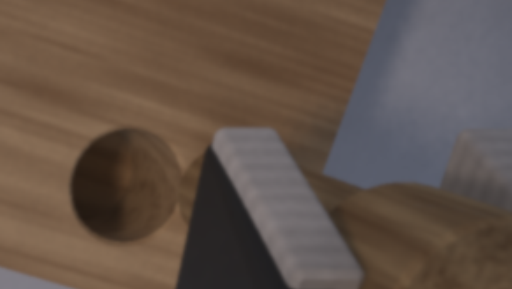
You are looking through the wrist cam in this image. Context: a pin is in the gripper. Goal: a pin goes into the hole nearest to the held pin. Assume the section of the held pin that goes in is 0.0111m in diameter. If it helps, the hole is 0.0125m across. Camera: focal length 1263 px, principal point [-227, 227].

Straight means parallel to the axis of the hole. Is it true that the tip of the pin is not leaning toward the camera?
Yes
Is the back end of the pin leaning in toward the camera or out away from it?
toward
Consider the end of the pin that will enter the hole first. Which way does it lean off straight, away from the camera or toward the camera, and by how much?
Away from the camera, 6°
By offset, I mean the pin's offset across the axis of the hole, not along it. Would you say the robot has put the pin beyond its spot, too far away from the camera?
Yes
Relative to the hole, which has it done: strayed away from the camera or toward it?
away
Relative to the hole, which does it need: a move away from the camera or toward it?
toward
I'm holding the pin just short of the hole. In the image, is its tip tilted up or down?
Up
